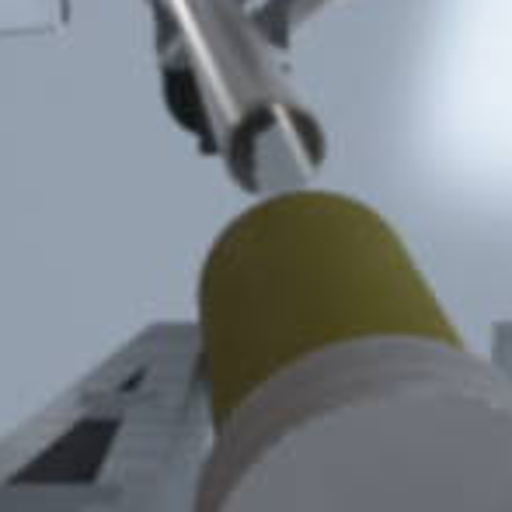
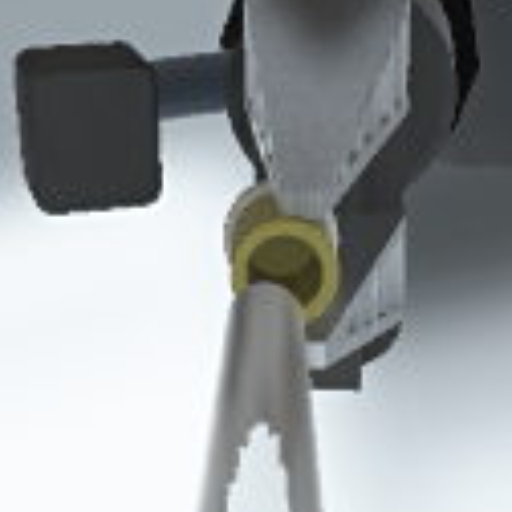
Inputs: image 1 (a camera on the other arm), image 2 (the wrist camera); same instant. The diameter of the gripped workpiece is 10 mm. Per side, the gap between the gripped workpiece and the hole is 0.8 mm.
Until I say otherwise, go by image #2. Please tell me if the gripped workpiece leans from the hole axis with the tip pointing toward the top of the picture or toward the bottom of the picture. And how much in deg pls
Down, 1°
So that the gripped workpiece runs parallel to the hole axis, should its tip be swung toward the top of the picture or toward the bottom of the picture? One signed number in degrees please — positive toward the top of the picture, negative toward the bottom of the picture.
1
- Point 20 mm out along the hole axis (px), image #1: x=278, y=211
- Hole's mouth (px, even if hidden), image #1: x=305, y=291
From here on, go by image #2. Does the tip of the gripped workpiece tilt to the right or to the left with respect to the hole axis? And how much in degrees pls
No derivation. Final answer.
Right, 1°
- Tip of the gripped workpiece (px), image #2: x=264, y=321
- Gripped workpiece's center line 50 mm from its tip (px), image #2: x=261, y=419
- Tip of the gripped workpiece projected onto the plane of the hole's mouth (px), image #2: x=263, y=279
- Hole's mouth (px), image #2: x=284, y=273
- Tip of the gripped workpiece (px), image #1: x=275, y=150
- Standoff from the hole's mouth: 0.0296 m
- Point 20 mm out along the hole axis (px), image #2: x=287, y=300
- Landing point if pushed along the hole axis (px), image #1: x=315, y=251
